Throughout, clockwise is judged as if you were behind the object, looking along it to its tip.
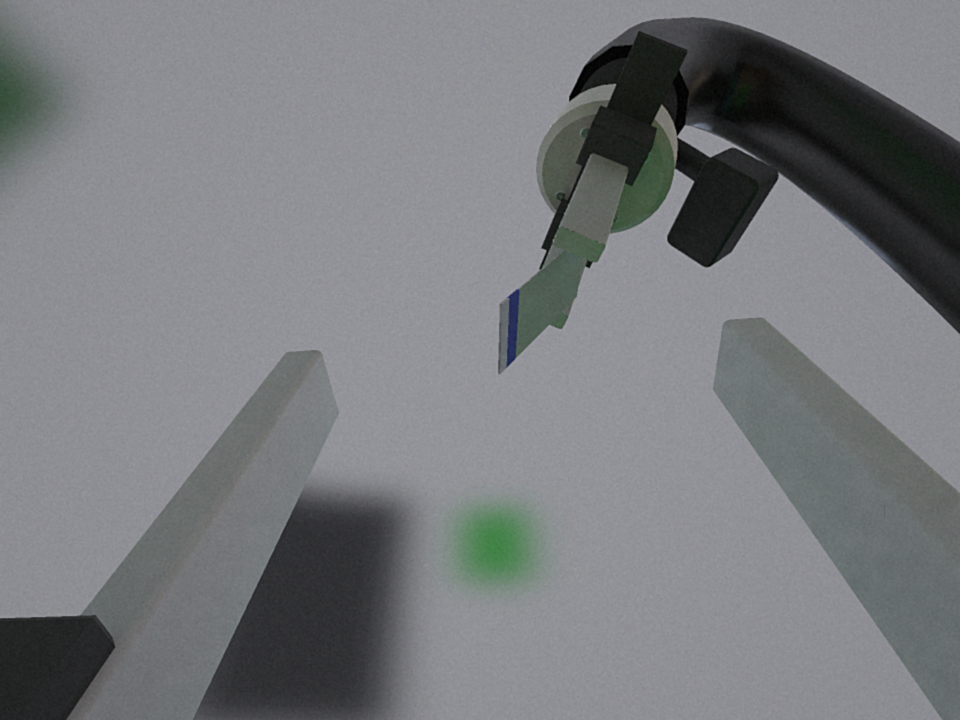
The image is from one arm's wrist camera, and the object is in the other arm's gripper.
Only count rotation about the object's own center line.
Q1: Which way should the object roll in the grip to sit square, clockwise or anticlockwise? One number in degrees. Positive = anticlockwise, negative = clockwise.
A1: 17
